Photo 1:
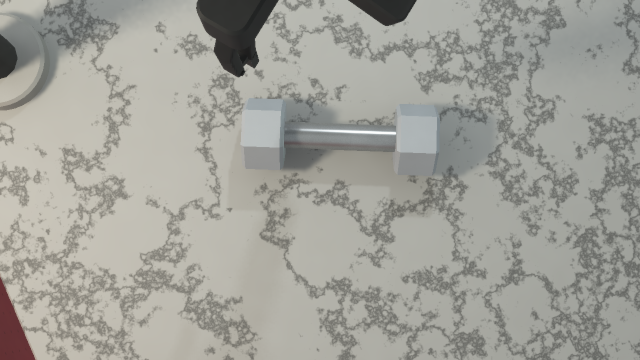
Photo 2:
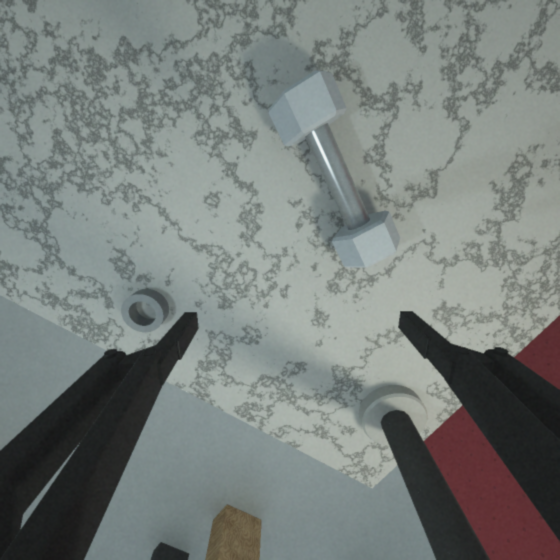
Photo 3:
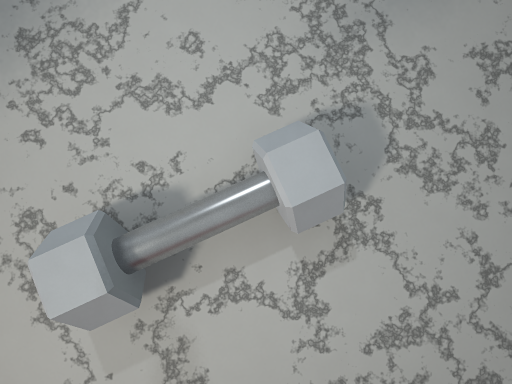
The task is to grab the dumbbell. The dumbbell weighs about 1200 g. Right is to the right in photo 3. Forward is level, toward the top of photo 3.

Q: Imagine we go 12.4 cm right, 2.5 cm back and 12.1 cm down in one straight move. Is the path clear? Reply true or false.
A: true
